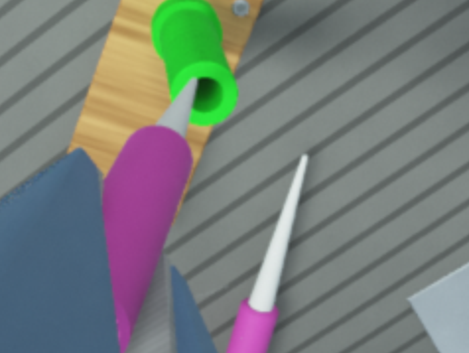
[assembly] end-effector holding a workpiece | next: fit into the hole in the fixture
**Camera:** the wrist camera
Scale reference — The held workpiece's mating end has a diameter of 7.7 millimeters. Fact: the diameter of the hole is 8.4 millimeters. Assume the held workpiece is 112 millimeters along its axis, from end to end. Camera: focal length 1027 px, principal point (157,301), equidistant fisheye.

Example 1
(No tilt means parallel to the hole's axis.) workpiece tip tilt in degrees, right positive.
10
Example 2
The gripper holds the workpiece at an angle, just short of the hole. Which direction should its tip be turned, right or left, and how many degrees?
Left, 10 degrees
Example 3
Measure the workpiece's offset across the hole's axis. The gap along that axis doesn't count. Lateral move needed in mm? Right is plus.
1.5 mm
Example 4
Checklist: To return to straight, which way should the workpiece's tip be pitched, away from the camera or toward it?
The tip should be pitched 5° toward the camera.
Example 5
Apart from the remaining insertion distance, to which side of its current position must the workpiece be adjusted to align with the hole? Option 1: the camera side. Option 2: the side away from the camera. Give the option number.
2
